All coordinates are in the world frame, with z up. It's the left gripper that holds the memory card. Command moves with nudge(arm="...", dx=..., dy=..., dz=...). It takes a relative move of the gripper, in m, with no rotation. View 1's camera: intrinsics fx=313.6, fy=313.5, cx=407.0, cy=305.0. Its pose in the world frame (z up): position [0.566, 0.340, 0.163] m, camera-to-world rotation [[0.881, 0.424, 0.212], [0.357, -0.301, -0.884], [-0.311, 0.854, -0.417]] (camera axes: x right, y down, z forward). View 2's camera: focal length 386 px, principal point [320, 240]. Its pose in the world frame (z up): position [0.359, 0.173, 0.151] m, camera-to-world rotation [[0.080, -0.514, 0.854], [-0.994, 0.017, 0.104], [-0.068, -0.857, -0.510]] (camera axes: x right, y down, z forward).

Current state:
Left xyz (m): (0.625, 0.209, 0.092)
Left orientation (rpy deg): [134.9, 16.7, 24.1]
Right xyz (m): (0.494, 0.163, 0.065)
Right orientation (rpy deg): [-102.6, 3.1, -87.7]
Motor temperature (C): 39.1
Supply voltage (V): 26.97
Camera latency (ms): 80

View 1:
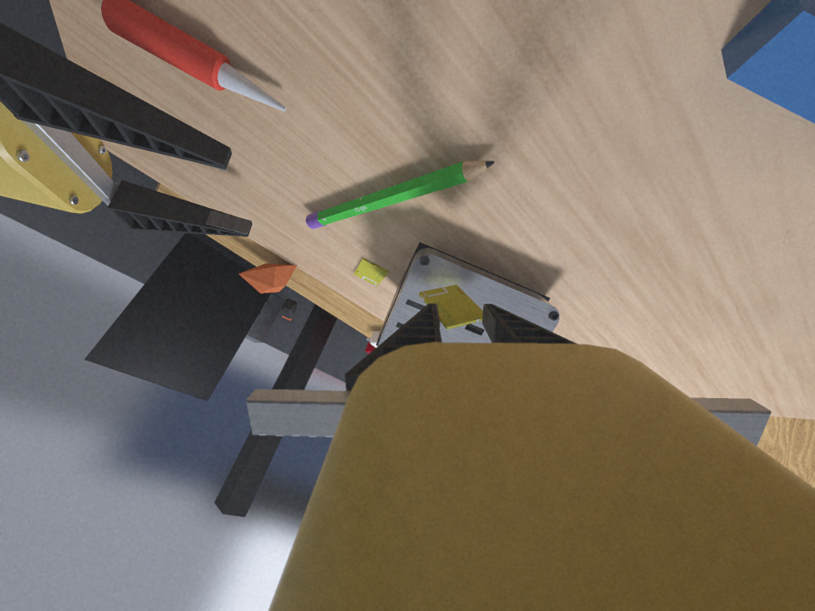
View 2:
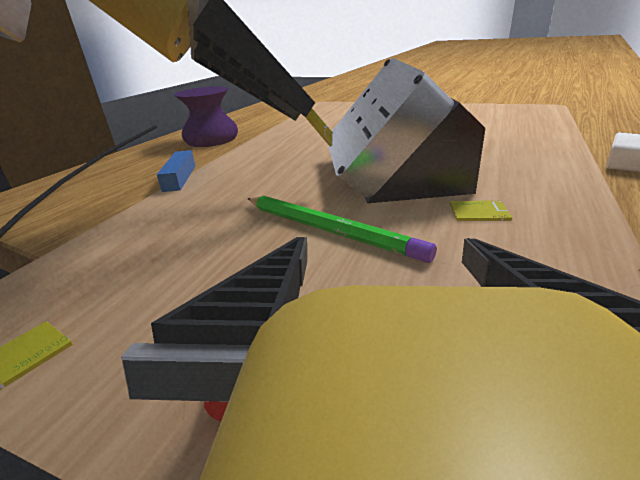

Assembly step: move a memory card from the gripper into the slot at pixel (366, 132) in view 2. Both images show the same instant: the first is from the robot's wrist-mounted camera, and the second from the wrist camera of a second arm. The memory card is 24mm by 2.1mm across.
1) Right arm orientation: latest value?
[-102.6, 3.1, -87.7]

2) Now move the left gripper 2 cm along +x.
nudge(arm="left", dx=0.020, dy=0.000, dz=0.000)
